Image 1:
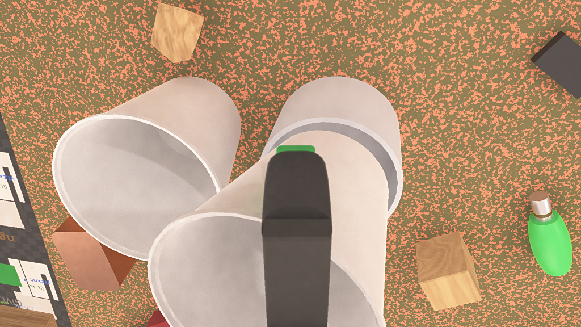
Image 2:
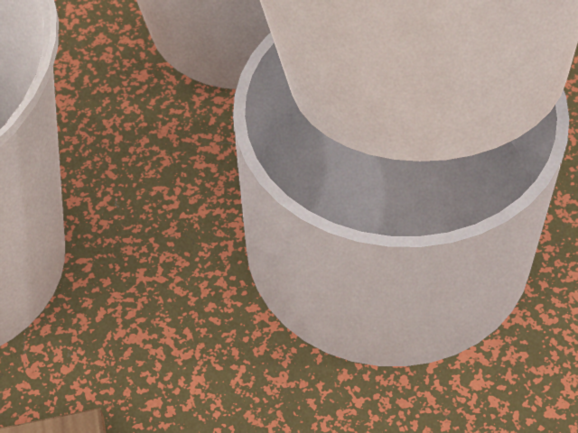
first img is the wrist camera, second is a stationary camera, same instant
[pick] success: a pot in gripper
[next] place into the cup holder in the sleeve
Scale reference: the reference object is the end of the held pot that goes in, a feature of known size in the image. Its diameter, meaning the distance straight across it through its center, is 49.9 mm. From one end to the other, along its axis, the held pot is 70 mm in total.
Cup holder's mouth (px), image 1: (328, 183)
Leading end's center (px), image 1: (326, 185)
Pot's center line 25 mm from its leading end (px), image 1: (307, 222)
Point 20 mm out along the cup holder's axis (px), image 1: (323, 211)
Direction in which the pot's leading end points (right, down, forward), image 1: [0.34, -0.50, 0.80]
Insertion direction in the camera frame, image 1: [0.17, -0.52, 0.84]
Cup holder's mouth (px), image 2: (399, 106)
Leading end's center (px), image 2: (426, 64)
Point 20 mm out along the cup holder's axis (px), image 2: (406, 32)
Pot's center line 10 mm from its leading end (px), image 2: (425, 20)
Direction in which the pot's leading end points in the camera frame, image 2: [0.11, 0.68, 0.72]
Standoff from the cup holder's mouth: 9.1 mm
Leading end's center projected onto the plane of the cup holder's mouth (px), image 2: (422, 97)
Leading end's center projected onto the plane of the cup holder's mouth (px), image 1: (328, 173)
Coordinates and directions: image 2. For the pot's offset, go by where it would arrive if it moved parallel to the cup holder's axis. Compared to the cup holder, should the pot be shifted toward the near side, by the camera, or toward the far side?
Toward the near side, 2.7 mm.
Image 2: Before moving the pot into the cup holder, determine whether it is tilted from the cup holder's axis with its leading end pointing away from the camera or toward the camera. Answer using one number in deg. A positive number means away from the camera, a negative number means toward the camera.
-8.4
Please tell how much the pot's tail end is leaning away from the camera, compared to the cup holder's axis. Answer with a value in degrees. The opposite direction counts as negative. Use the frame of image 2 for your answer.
+8.4
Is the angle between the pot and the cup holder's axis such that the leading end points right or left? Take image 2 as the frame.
Right
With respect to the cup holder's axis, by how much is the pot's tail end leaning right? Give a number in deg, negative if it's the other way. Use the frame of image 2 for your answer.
-6.0
